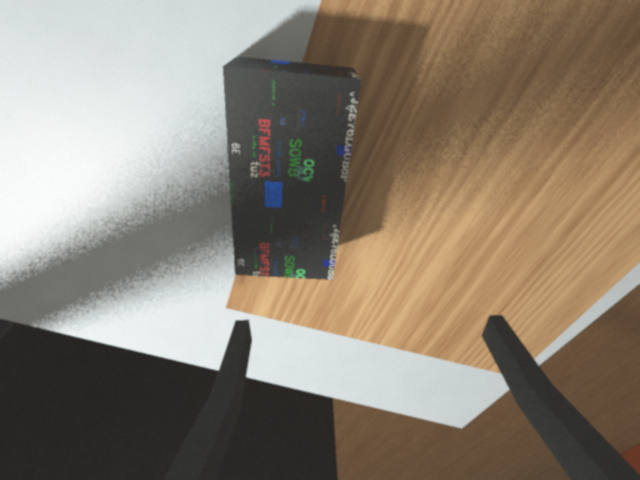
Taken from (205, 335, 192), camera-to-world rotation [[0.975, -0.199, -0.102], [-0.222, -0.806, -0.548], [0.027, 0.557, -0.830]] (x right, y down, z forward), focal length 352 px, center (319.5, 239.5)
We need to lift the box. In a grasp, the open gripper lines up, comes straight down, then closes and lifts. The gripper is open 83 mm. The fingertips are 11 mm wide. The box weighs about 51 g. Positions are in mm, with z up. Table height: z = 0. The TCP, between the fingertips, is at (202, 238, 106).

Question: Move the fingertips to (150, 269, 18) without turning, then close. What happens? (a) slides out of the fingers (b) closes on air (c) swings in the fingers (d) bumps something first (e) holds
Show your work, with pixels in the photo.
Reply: Open fingertips: (158, 178) and (316, 177)
Their height above the table: 18 mm
Way in: a finger hits the box at (326, 178).
Answer: d

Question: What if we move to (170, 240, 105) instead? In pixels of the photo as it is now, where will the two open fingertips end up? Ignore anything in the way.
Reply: (162, 339) and (391, 334)

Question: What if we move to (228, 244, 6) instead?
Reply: (312, 178) and (457, 177)

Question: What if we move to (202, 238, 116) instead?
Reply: (246, 352) and (496, 347)

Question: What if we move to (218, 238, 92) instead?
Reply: (294, 294) and (510, 290)

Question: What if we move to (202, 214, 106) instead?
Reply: (271, 371) and (483, 366)

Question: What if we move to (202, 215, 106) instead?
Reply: (270, 370) and (483, 365)

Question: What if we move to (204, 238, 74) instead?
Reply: (264, 269) and (457, 266)

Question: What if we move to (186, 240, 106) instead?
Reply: (203, 334) and (437, 329)
